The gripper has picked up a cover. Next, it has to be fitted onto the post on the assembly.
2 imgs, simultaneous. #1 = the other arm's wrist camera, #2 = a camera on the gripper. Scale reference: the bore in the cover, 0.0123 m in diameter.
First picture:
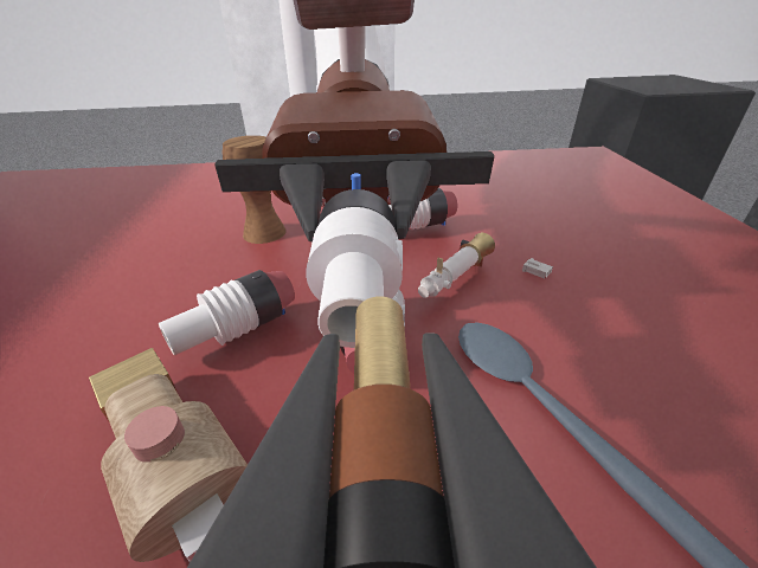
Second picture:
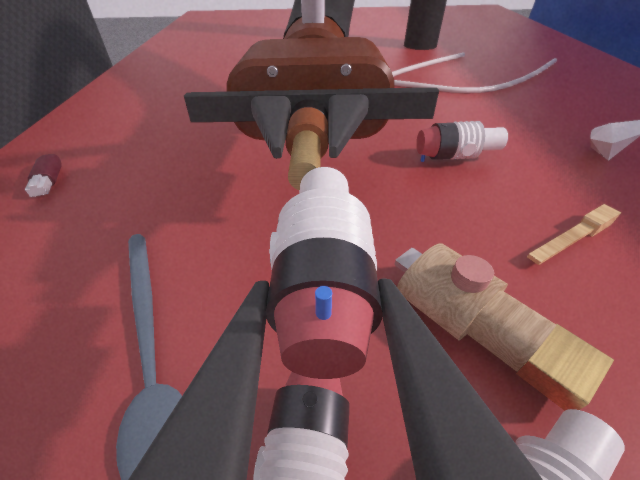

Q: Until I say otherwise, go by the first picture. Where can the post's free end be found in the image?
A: [379, 314]

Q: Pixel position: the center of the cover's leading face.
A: [351, 324]

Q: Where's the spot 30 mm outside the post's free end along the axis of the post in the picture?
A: [377, 246]

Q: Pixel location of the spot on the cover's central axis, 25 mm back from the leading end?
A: [354, 269]

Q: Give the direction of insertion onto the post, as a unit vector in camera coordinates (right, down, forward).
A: [-0.01, 0.63, -0.78]

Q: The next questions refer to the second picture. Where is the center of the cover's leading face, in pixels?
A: [324, 187]

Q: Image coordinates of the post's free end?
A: [304, 177]

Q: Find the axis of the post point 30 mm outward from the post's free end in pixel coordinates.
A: [299, 231]

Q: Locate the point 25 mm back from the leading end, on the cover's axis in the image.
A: [323, 235]

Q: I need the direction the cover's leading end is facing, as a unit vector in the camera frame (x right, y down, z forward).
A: [0.04, -0.69, 0.72]

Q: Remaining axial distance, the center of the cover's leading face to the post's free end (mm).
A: 1 mm

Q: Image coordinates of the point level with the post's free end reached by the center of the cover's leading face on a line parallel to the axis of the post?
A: [324, 186]

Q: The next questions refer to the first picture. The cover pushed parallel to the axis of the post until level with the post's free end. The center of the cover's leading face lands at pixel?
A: [351, 326]

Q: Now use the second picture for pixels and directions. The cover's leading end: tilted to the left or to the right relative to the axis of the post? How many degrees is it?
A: 0 deg

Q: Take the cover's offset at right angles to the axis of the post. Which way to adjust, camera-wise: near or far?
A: Near.

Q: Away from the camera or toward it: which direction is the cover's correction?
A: Toward the camera.

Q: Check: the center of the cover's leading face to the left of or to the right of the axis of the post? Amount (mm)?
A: 7 mm right

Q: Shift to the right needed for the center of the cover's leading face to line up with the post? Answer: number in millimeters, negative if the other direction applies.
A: -7

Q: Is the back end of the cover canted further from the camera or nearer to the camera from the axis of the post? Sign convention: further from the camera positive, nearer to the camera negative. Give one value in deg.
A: 3

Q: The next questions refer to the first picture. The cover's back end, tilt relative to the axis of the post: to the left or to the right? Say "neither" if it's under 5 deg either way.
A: neither
